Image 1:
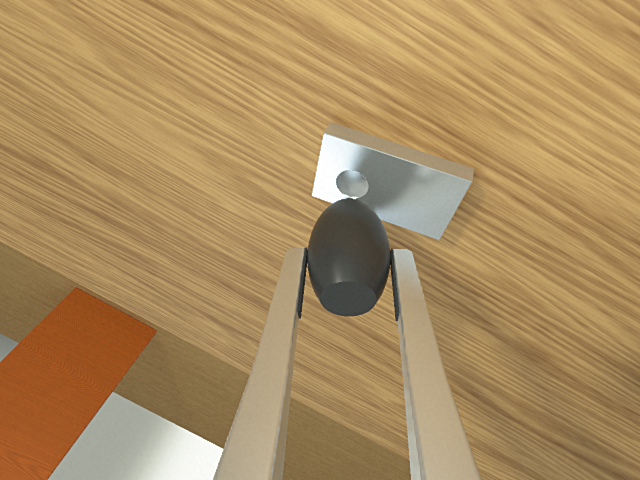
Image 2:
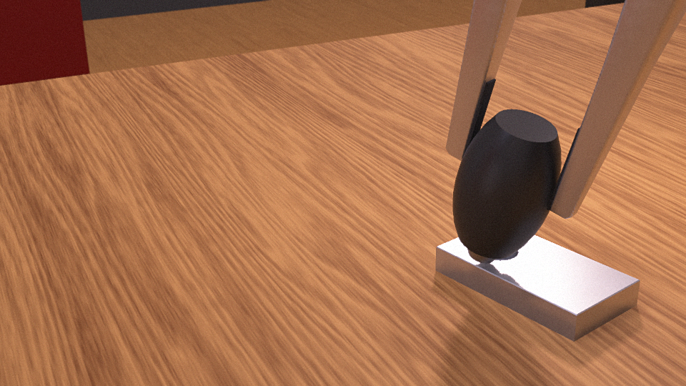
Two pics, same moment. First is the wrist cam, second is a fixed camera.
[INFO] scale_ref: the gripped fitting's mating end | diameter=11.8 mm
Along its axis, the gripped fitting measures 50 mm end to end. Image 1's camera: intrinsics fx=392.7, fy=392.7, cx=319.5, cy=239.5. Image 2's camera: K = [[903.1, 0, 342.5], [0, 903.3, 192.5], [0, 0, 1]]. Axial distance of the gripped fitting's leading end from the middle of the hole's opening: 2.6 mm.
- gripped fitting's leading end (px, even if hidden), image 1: [348, 207]
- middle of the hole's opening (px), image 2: [497, 250]
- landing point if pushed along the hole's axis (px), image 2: [481, 261]
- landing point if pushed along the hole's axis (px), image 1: [350, 203]
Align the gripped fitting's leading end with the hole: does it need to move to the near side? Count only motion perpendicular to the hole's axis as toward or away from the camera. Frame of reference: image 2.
no
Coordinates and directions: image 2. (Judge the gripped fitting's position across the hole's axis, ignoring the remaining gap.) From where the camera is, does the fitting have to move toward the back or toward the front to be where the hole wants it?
back
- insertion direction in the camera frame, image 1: [0.32, -0.66, 0.68]
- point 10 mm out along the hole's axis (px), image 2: [499, 224]
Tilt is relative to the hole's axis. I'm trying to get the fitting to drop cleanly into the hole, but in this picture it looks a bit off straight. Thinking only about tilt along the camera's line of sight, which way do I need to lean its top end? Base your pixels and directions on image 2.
Away from the camera
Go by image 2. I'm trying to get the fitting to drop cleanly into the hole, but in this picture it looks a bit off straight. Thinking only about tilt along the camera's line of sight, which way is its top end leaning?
Toward the camera
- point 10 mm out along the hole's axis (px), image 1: [345, 198]
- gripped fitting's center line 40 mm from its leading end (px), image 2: [517, 152]
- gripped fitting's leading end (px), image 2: [481, 254]
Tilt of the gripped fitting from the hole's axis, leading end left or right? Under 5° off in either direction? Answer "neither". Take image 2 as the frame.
left
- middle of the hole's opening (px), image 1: [351, 184]
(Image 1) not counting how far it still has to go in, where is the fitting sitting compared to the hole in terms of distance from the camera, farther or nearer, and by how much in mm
farther, 9.7 mm
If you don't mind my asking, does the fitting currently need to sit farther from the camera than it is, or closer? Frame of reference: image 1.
closer
